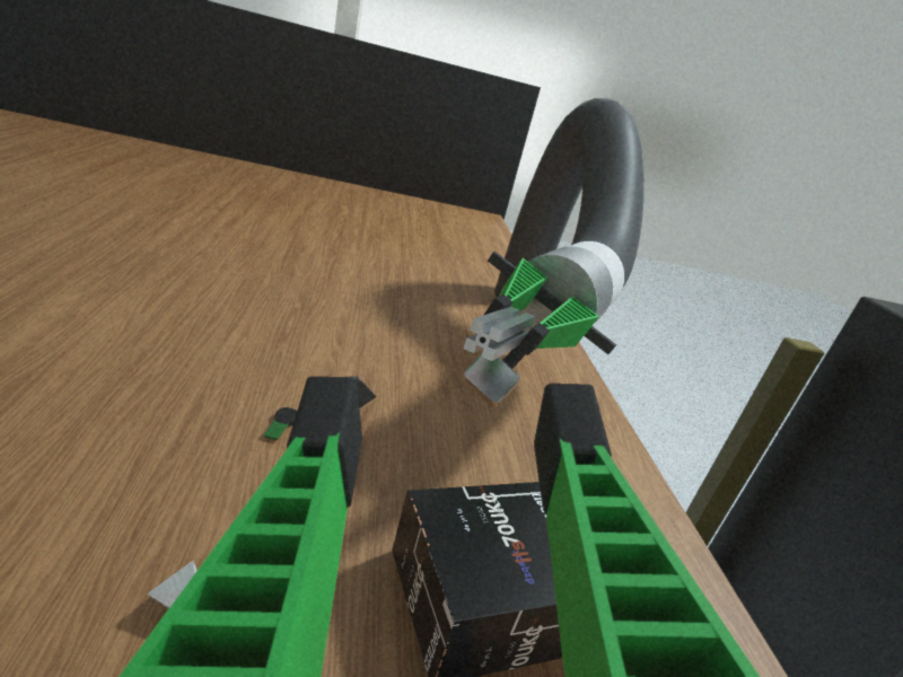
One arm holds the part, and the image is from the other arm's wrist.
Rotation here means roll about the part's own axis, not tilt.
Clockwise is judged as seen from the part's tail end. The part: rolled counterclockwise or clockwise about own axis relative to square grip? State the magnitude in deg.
17° clockwise
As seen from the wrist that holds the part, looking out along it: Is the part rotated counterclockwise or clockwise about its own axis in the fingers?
clockwise
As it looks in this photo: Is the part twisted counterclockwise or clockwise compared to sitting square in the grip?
counterclockwise
